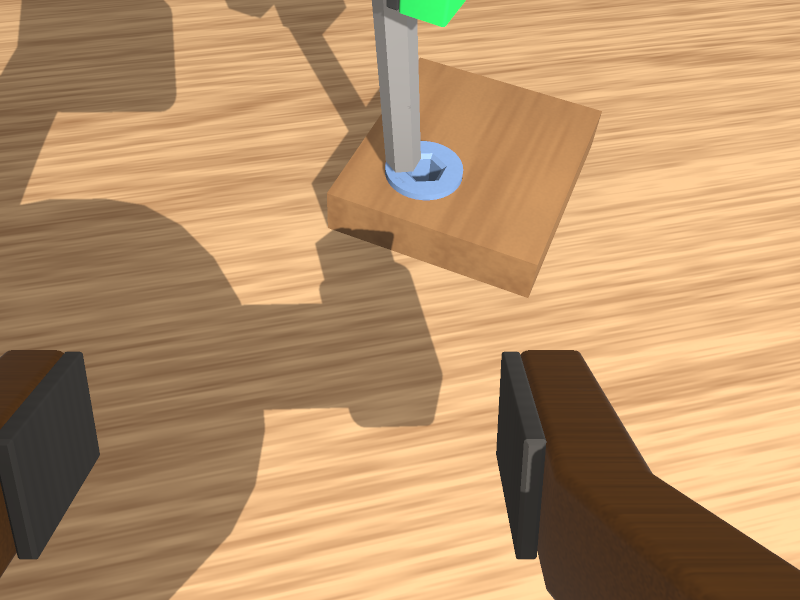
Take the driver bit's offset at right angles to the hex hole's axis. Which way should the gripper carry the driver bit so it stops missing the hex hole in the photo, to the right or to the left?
It should carry it to the right.

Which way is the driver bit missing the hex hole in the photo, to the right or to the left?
It's missing it to the left.

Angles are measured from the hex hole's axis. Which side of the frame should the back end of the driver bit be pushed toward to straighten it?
Right

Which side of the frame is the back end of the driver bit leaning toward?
Left

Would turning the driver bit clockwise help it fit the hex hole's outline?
No.

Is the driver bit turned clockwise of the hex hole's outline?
Yes.

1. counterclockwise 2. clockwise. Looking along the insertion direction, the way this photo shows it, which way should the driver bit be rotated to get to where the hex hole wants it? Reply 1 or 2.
1

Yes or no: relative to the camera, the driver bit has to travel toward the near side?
No

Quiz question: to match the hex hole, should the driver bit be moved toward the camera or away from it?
Away from it

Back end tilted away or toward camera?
toward
